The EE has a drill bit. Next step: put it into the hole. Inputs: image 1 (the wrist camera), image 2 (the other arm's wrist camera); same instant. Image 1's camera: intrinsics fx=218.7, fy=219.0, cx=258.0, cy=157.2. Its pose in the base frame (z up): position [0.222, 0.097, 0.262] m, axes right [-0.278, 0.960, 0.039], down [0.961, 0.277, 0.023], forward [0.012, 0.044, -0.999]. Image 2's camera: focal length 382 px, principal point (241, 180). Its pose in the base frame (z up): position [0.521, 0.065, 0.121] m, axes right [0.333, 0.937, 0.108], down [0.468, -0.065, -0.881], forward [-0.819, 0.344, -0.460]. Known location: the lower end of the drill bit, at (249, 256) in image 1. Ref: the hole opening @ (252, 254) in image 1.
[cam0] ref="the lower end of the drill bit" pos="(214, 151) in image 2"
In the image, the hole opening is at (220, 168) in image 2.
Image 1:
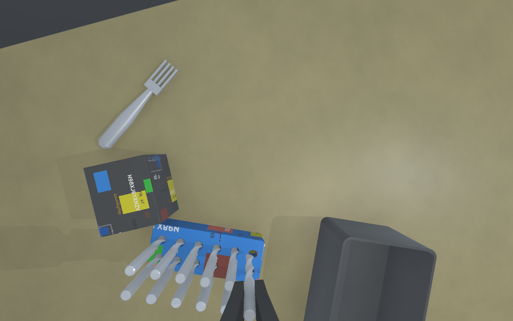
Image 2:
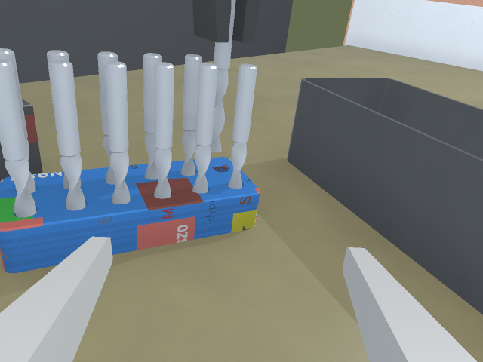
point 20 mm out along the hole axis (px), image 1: (253, 263)
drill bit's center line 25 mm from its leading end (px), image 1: (249, 268)
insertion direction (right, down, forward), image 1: [-0.04, -0.02, 1.00]
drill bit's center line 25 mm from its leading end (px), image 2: (218, 109)
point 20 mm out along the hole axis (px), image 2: (223, 136)
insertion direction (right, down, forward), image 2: [-0.11, 0.88, 0.46]
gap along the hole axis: 11 mm
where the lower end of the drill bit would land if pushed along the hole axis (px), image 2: (213, 167)
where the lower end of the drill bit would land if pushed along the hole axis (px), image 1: (249, 251)
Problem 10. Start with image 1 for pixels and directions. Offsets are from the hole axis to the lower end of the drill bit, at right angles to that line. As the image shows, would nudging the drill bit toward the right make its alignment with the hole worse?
No
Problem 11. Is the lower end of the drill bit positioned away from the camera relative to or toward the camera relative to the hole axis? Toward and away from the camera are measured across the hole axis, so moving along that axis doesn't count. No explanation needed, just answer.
toward
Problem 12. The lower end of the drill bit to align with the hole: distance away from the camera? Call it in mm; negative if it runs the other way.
3
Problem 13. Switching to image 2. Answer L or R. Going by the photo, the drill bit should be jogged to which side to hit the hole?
R
